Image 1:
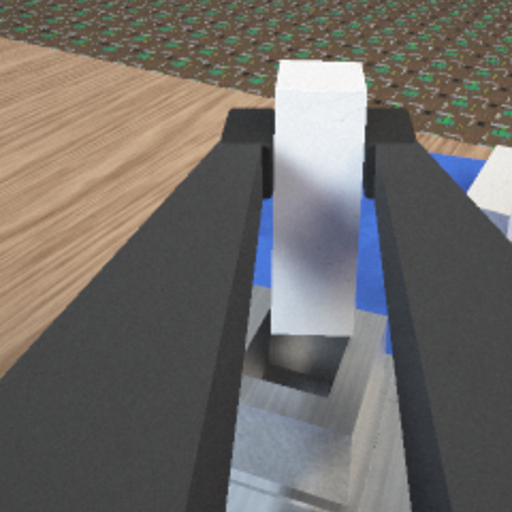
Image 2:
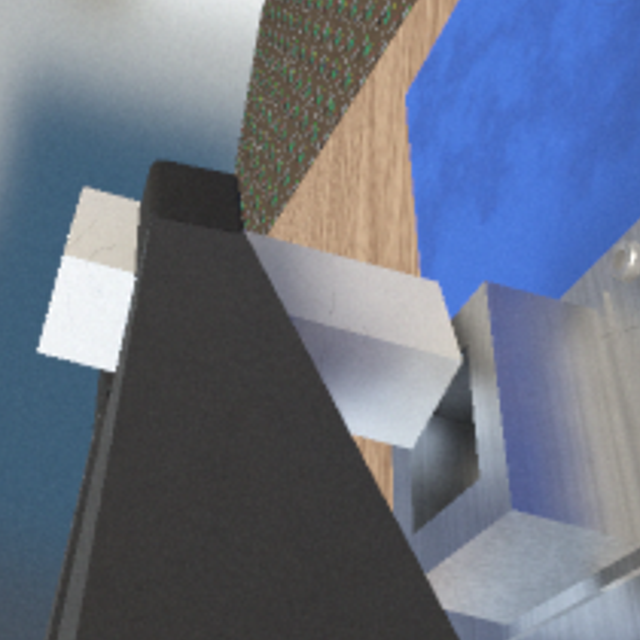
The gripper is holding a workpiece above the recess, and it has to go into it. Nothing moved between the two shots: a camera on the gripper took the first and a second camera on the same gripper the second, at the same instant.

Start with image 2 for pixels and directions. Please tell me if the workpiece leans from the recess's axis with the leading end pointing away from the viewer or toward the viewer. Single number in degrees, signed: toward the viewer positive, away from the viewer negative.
0
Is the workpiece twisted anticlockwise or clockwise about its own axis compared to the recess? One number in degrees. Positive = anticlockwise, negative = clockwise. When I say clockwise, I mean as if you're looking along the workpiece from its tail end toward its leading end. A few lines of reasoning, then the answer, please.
Across its leading end, its midline runs from (403, 405) to (450, 319)
Matched to the recess, that would run from (401, 391) to (452, 333)
So it's rolled about 17° anticlockwise
So: 17
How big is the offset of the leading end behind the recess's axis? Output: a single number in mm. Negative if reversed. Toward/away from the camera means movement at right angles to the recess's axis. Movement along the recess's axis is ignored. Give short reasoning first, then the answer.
Image 2: leading end at (426, 364), recess at (440, 439)
Image 1: leading end at (312, 307), recess at (296, 349)
Let g be the gap along the axis, d the offset away from image 2's camera, and s the offset downward in image 2
s ≈ -9.6 mm
In image 2 it looks 3.7 mm out along the axis: 0.92 g + 0.4 d + 0.02 s = 3.7
In image 1 it looks 3.3 mm across the axis (right is positive): -0.63 d - 0.78 s = 3.3
Solving: g = 1.3 mm, d = 6.6 mm
So: 6.6
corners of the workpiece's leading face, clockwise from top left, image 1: (276, 281), (349, 283), (353, 336), (270, 334)
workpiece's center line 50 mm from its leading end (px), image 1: (320, 97)
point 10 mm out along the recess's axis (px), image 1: (297, 308)
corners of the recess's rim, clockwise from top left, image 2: (467, 343), (480, 478), (413, 534), (408, 407)
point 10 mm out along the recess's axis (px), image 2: (370, 421)
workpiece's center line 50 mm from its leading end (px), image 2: (94, 276)
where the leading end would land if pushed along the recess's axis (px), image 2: (434, 366)
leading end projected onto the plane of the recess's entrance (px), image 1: (312, 312)
